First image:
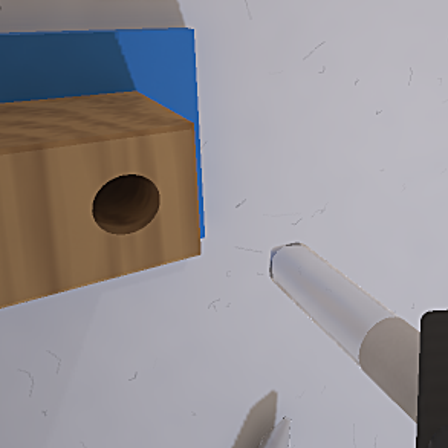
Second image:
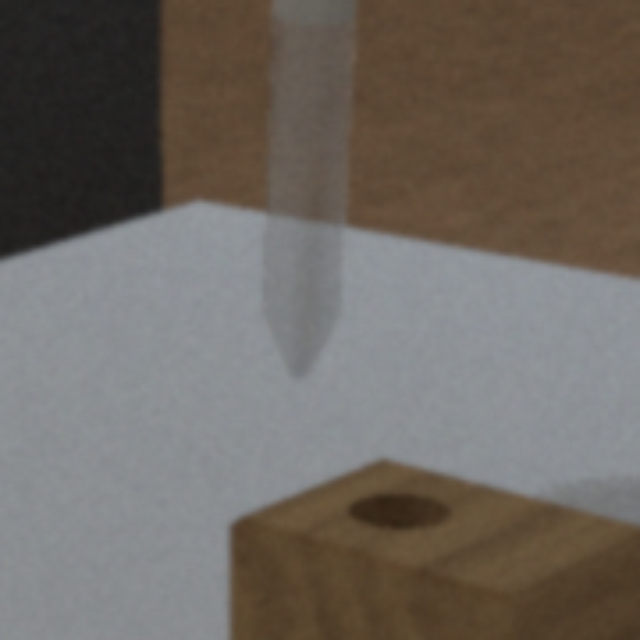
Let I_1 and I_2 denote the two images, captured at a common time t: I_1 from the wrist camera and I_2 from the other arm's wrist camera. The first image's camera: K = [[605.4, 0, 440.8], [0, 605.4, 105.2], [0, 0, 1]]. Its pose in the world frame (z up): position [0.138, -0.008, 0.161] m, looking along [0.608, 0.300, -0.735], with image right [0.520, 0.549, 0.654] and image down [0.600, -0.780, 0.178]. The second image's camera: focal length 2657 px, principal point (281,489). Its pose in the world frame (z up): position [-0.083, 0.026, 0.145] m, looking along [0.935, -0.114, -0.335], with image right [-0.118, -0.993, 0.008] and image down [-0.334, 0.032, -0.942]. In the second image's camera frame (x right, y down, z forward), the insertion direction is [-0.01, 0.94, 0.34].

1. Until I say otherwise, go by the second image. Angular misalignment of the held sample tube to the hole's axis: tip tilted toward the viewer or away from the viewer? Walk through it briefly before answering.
Tip at (298,375)
30 mm back along its center line: (309,128)
If it were straight, that would be at (301,122)
The difference has a component of 4.6 px toward the viewer
At about 1.83 px/mm, that's 4.6 / 1.83 = 2.5 mm
Its rear end leans asin(2.5 / 30) = 5° that way, so its tip points away from the viewer
Final answer: away
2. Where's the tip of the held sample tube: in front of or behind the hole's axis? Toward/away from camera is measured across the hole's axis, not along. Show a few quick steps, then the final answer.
The second image: tip at (298,375), hole at (399,511)
The first image: tip at (276,251), hole at (127,204)
Let g be the gap along the axis, d the offset away from the second image's camera, and s the offset to the right in the second image
s ≈ -11.7 mm
In the second image it looks 15.7 mm out along the axis: 0.94 g + 0.34 d + 0.01 s = 15.7
In the first image it looks 25.7 mm out along the axis: 0.4 g + 0.91 d + 0.1 s = 25.7
Solving: g = 7.3 mm, d = 26.3 mm
Final answer: behind
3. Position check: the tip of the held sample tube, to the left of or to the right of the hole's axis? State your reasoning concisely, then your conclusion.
Tip at (298,375), hole at (399,511)
Gap along the axis ≈ 7.2 mm
Pushed straight in, it lands at (297,433)
Its miss has a component of 102.8 px to the left
Scale that way ≈ 8.8 px/mm
Offset = 102.8 / 8.8 = 11.7 mm
Final answer: left
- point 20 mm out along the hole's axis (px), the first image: (161,242)
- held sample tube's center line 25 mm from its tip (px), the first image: (331,299)
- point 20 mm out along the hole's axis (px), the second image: (403,334)
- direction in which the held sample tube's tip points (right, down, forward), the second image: [-0.04, 0.91, 0.41]
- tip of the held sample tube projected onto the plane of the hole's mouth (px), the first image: (260,239)
